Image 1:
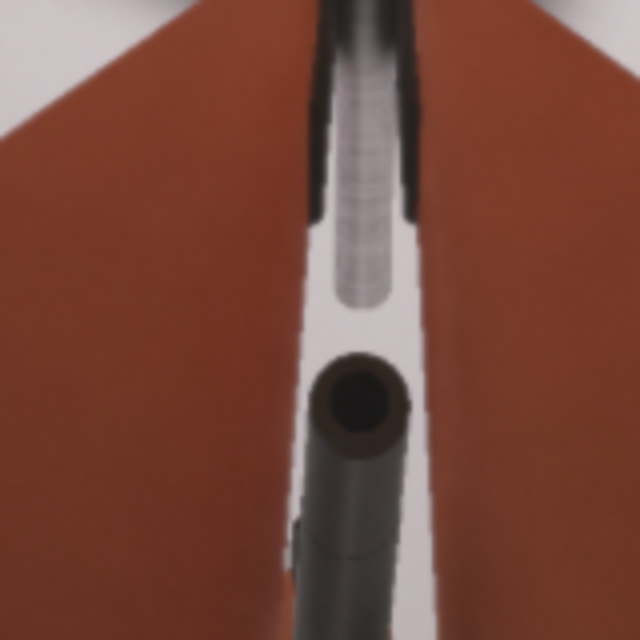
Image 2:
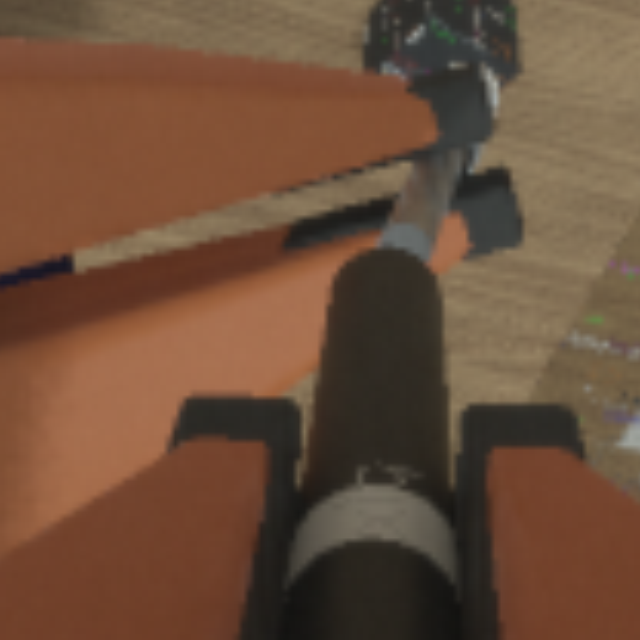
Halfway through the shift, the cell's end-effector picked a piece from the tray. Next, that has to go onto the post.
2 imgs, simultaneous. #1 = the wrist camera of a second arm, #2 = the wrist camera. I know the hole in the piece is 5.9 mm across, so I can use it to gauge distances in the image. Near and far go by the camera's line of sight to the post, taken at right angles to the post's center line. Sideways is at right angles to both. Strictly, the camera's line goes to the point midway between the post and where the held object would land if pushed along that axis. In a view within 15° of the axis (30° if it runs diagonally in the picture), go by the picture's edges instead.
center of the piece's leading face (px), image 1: [359, 400]
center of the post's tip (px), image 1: [362, 287]
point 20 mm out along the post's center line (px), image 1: [360, 474]
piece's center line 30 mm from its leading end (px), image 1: [342, 621]
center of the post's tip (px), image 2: [404, 250]
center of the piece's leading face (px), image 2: [385, 298]
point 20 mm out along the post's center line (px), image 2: [370, 333]
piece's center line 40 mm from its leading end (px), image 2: [374, 562]
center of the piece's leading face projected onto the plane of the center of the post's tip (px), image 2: [404, 251]
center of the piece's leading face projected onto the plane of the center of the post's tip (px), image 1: [361, 287]
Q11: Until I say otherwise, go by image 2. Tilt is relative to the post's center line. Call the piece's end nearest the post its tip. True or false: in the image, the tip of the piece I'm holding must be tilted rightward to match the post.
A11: True
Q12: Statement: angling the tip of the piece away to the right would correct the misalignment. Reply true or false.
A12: true
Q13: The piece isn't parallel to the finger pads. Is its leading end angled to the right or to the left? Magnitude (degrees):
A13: 0°
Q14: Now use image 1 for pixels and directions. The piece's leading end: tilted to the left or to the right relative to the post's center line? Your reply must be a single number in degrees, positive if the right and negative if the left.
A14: +3
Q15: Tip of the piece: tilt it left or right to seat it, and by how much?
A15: Left by 3°
